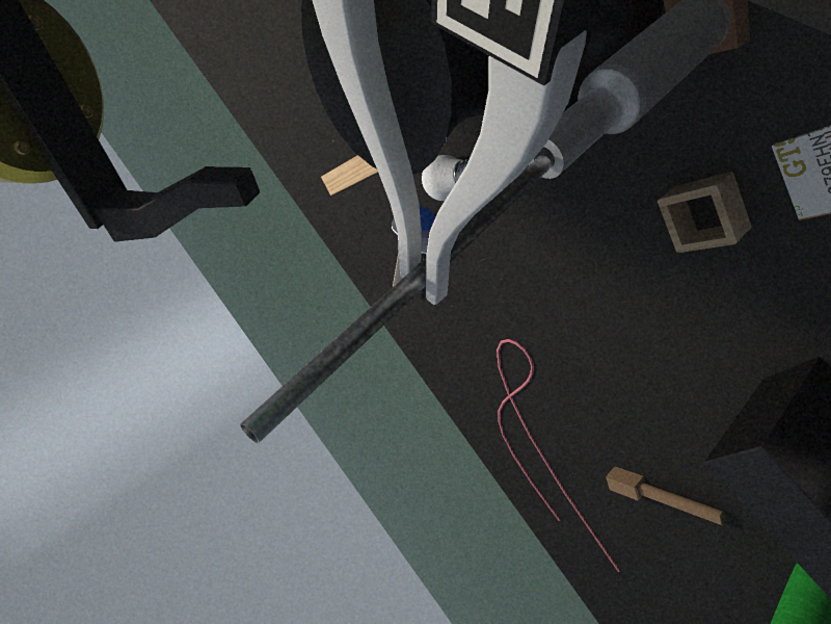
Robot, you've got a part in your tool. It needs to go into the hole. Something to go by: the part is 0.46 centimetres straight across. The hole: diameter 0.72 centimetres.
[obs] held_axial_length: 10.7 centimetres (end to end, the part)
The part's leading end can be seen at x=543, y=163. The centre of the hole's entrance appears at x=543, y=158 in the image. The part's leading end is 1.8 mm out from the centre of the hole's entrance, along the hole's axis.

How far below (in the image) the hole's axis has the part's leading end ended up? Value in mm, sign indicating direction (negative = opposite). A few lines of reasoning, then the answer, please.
Tip at x=543, y=163, hole at x=543, y=158
Gap along the axis ≈ 1.8 mm
Pushed straight in, it lands at x=547, y=160
Its miss has a component of 3.8 px toward the bottom of the picture
Scale that way ≈ 3.57 px/mm
Offset = 3.8 / 3.57 = 1.1 mm
Answer: 1.1
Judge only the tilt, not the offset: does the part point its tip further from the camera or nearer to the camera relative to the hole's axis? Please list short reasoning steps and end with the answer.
Tip at x=543, y=163
50 mm back along its center line: x=440, y=257
If it were straight, that would be at x=426, y=265
The difference has a component of 14.5 px nearer to the camera
At about 2.17 px/mm, that's 14.5 / 2.17 = 6.7 mm
Its tail end leans asin(6.7 / 50) = 8° that way, so its tip points further from the camera
Answer: further
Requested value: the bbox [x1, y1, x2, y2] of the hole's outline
[532, 146, 554, 169]
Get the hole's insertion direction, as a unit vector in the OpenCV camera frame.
[0.67, -0.61, 0.43]
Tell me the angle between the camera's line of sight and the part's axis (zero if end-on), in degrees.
37
